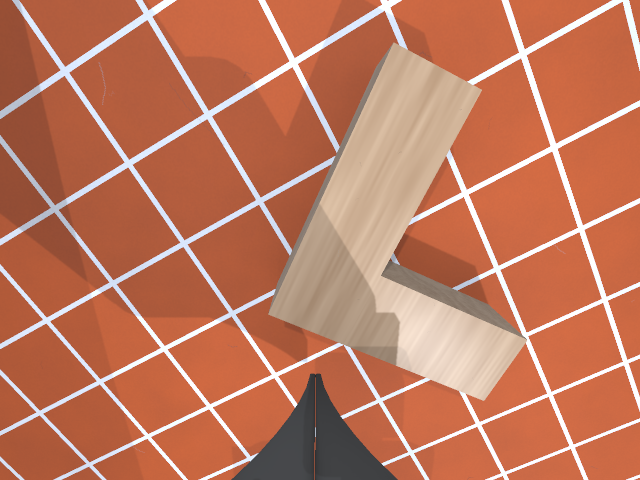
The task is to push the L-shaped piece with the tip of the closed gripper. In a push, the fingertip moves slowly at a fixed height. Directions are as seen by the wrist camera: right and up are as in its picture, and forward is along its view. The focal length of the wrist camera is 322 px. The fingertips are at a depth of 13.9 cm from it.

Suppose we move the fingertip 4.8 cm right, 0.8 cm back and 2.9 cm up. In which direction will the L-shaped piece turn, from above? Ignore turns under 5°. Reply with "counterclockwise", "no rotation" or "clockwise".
counterclockwise

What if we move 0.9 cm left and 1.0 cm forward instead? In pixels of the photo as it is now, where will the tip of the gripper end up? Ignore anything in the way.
(296, 374)
